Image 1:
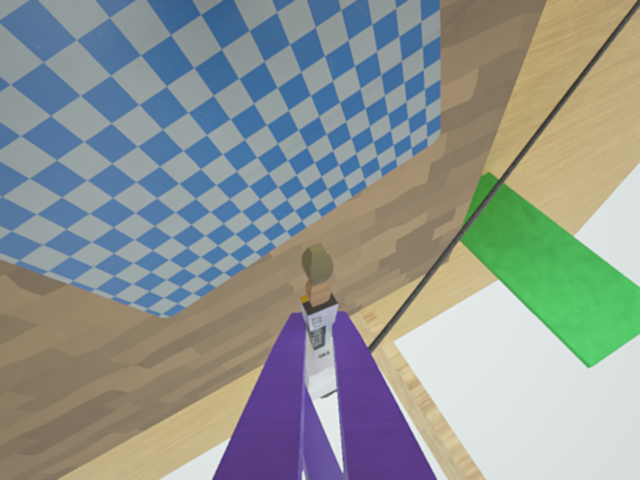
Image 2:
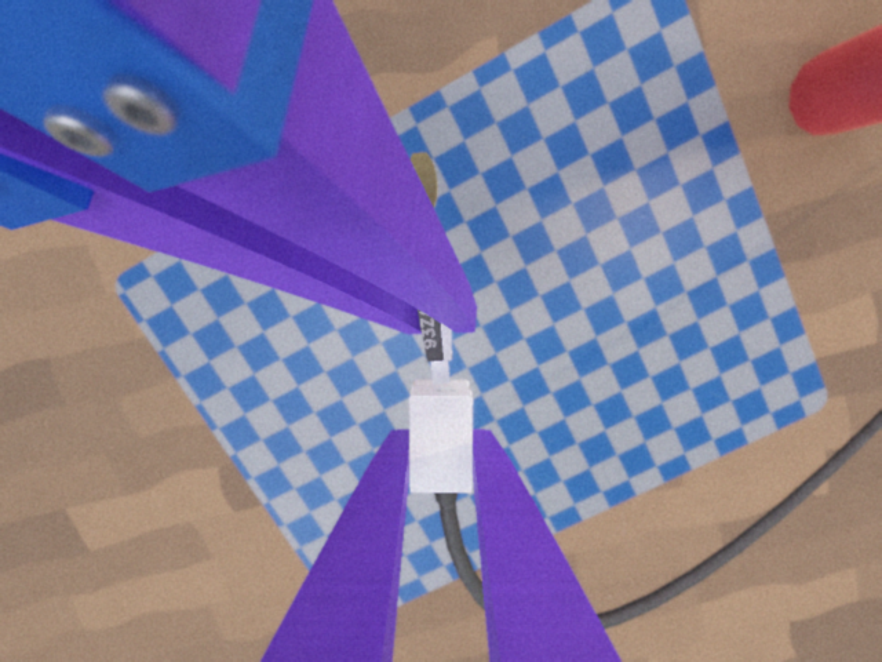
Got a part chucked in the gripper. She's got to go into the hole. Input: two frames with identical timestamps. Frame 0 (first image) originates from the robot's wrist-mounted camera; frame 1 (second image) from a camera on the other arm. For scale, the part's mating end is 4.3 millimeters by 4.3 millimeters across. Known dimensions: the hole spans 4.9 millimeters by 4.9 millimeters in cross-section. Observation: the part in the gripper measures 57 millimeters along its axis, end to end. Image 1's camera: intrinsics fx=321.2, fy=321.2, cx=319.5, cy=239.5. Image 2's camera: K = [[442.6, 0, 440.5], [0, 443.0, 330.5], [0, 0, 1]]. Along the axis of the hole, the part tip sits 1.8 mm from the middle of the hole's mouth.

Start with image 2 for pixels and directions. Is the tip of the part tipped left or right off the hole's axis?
right
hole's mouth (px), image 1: (321, 350)
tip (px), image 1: (319, 349)
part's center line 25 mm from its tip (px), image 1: (318, 314)
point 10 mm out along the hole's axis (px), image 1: (323, 337)
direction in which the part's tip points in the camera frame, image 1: [0.01, 0.70, 0.71]
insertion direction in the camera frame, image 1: [-0.07, 0.73, 0.68]
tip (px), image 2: (441, 382)
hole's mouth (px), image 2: (446, 388)
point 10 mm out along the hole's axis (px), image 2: (446, 351)
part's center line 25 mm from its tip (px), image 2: (432, 286)
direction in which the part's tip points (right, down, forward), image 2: [0.09, 0.99, 0.12]
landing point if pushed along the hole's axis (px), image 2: (441, 388)
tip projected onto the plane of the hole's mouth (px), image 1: (319, 351)
